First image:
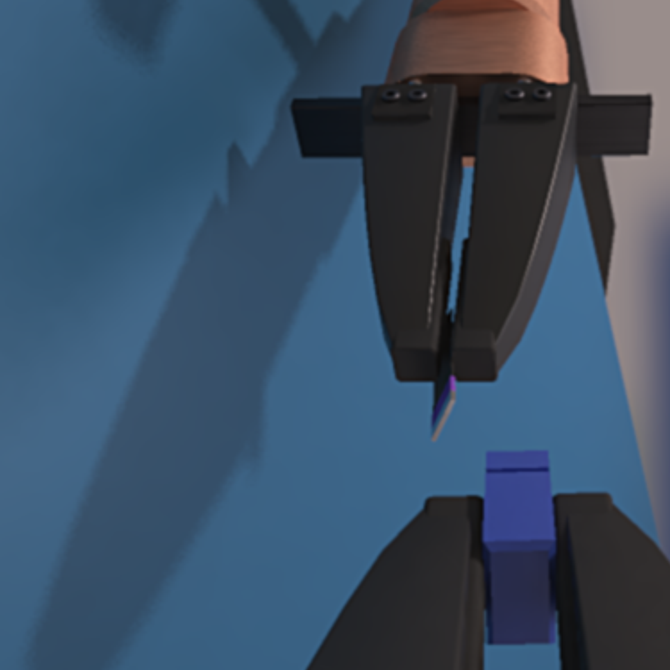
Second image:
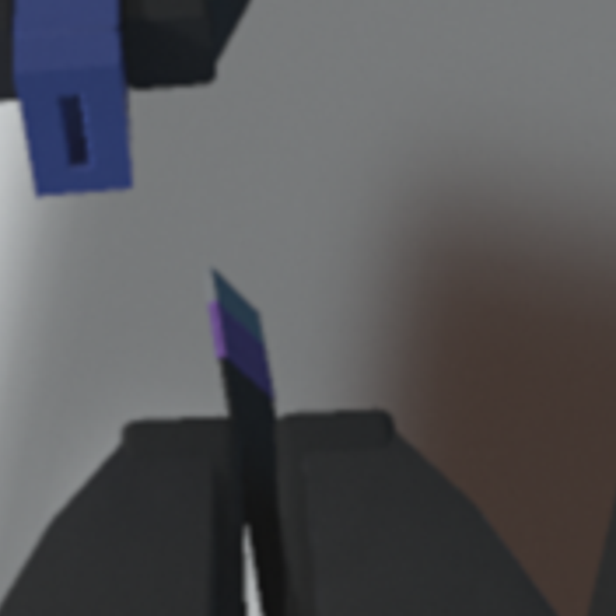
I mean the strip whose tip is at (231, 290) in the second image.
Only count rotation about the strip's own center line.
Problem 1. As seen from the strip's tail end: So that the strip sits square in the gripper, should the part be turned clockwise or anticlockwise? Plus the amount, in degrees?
26 degrees clockwise
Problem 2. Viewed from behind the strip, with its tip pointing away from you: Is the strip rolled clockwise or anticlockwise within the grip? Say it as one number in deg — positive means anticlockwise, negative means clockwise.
+26
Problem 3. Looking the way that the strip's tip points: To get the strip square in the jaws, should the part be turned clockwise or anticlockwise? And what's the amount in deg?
26 degrees clockwise
